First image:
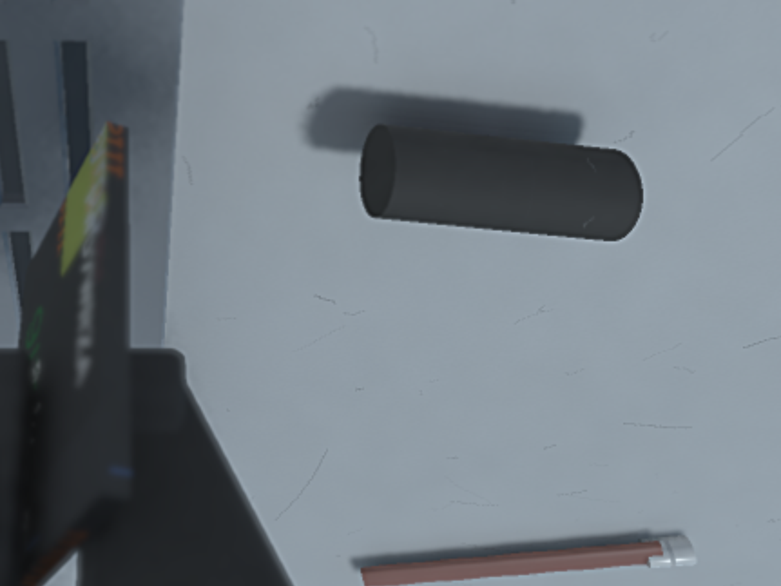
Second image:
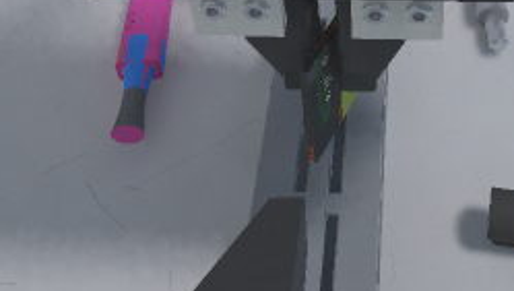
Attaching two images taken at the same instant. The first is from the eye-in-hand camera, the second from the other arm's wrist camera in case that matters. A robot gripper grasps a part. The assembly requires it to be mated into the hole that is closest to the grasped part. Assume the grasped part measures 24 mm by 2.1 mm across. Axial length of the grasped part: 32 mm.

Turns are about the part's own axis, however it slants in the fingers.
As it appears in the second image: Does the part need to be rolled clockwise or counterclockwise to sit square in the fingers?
Counterclockwise
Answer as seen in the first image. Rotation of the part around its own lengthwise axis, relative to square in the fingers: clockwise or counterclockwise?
Clockwise
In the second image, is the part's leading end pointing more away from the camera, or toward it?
Away
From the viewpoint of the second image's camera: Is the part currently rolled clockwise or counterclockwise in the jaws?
Clockwise
